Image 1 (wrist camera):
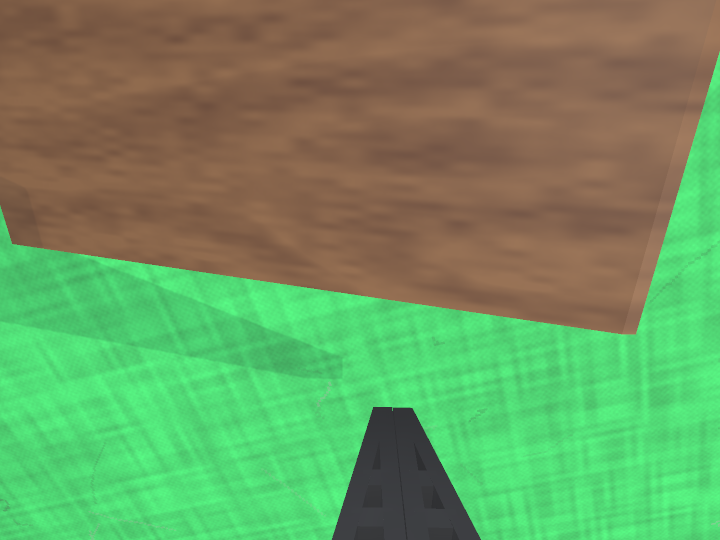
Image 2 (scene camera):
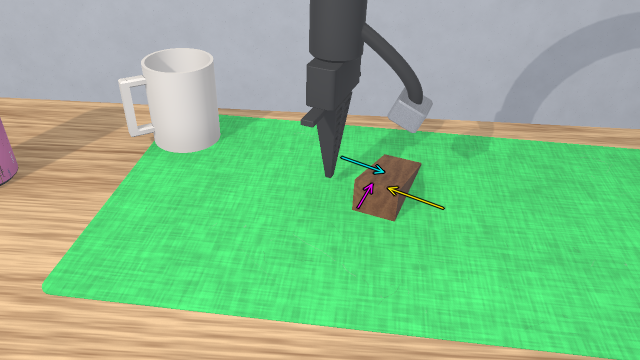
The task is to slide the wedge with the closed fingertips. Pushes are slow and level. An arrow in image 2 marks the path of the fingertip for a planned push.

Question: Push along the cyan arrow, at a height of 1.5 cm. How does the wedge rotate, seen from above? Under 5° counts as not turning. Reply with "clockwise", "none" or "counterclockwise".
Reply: clockwise
